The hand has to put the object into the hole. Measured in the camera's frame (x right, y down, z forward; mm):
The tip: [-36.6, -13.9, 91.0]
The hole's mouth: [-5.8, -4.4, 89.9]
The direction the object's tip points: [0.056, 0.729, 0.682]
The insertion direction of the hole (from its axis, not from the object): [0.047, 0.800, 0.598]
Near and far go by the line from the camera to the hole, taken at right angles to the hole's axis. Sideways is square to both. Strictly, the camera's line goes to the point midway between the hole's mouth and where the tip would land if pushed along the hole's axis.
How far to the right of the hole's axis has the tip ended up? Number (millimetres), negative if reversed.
-27.2
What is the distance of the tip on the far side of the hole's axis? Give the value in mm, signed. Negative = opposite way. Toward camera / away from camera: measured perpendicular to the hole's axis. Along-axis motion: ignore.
15.0
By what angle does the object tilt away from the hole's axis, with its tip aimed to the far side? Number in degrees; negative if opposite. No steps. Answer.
5.9
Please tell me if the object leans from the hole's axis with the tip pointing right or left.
Right
